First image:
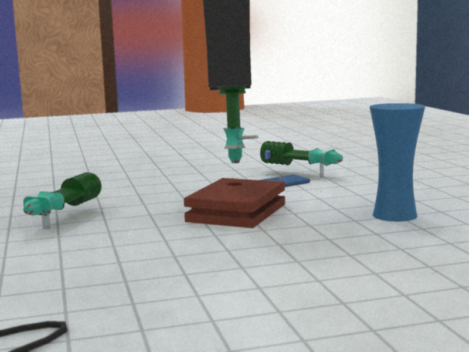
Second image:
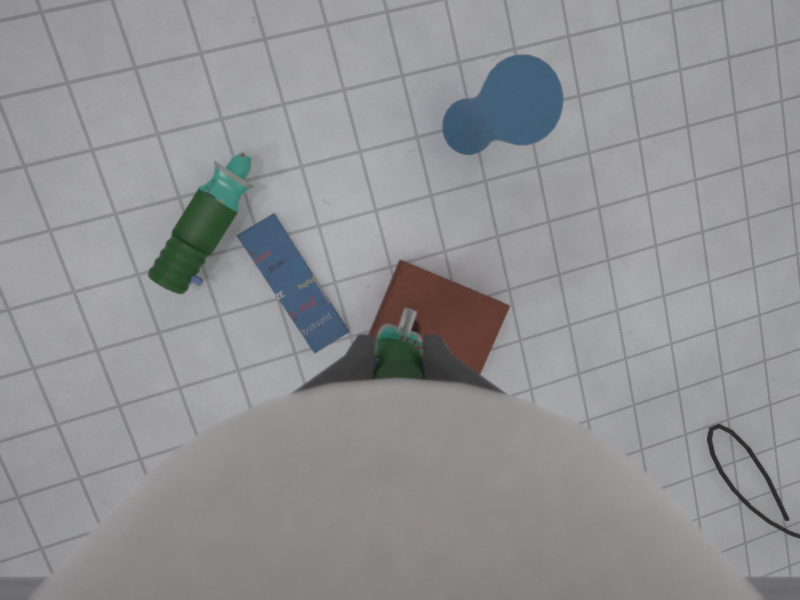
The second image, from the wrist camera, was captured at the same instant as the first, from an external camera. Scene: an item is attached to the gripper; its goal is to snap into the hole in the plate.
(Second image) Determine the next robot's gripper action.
Swing the item's tail end 10.1° right, pivoting on its leading end. Move the item 6.6 mm right and 0.6 mm toward the bottom of the picture. Then push it straight in.
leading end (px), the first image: (235, 163)
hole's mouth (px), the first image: (234, 183)
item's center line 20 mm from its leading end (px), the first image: (234, 127)
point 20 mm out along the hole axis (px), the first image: (233, 148)
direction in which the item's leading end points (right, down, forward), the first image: [0.04, 1.00, 0.04]
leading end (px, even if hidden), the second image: (399, 334)
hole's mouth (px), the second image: (410, 329)
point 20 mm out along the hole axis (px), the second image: (420, 341)
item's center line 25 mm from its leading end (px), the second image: (399, 351)
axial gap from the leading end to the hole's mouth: 10.5 mm
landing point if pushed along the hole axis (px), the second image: (394, 328)
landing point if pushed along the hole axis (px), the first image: (236, 181)

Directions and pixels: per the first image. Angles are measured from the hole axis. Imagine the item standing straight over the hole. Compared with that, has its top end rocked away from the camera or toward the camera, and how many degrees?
Away from the camera, 10.1 degrees.

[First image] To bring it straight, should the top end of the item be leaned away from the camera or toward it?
Lean it 10.1 degrees toward the camera.
